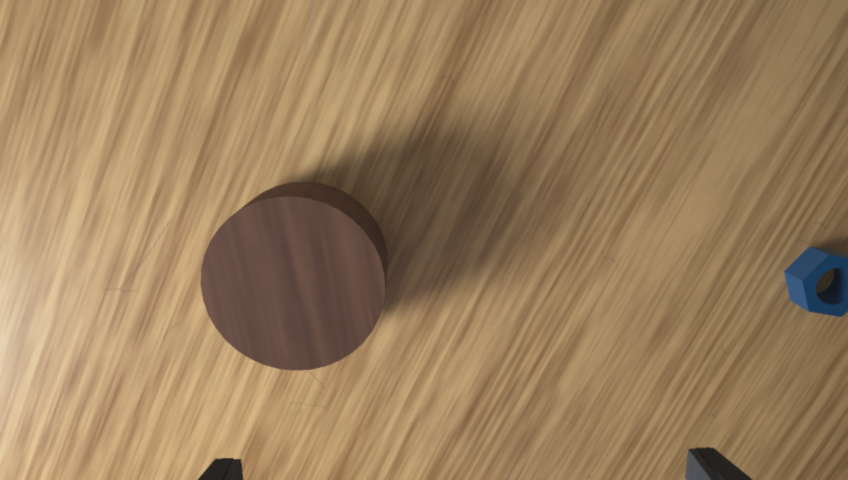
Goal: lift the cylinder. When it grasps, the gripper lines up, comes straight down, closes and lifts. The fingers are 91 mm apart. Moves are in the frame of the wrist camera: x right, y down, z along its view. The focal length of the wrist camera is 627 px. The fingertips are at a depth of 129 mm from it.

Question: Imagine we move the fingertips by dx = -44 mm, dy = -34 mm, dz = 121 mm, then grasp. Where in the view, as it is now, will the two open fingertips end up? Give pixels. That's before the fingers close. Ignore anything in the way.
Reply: (221, 273) and (449, 269)

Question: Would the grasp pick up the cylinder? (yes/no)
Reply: no

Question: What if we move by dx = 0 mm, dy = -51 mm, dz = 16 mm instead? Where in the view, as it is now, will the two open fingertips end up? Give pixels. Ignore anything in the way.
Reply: (263, 223) and (657, 216)

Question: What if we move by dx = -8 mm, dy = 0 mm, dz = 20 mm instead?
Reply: (233, 441) and (617, 433)

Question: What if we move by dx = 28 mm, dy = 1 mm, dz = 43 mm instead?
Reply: (390, 417) and (721, 409)

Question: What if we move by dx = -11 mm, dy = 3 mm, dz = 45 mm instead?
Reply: (250, 423) and (578, 415)

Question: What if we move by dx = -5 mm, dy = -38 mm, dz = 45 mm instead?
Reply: (273, 275) and (601, 269)

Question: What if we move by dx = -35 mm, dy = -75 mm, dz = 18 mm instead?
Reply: (115, 122) and (505, 117)

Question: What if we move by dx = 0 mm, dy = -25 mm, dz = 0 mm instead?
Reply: (240, 352) and (683, 343)
